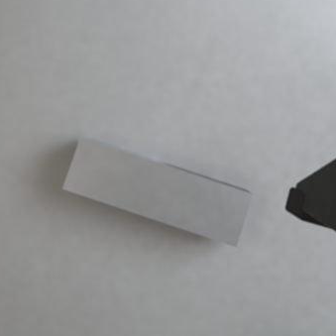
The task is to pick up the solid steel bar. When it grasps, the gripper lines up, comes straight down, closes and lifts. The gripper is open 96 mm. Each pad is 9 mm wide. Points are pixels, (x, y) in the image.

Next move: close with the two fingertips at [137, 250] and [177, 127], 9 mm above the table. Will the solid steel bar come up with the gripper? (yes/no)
yes
